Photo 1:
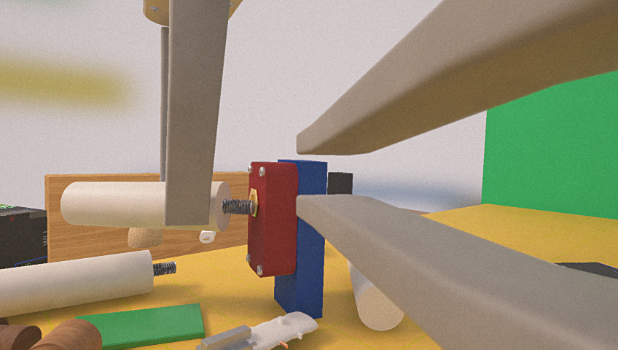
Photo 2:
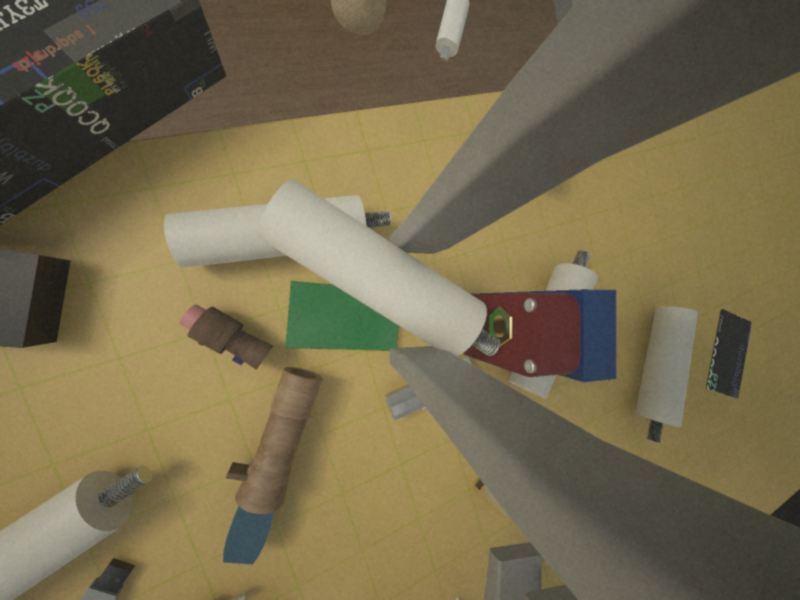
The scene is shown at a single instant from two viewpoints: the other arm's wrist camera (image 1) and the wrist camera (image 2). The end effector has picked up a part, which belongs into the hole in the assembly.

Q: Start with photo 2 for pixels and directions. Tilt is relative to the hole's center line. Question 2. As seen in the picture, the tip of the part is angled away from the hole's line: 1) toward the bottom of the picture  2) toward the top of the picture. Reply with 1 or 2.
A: 1

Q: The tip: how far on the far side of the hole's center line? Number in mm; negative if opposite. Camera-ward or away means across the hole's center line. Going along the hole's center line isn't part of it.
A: 3

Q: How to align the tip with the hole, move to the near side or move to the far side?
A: Near side

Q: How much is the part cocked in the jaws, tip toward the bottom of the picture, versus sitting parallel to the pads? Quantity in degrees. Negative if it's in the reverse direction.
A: 31
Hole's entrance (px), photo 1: [252, 202]
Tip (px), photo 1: [253, 207]
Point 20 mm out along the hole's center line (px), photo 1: [221, 203]
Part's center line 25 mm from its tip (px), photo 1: [214, 206]
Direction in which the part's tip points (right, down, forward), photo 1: [0.99, 0.01, -0.11]
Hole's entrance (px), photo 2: [499, 326]
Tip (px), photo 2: [493, 347]
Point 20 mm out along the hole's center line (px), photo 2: [463, 327]
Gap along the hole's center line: 3 mm
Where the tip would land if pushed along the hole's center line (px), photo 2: [497, 347]
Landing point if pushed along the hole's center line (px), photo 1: [257, 207]
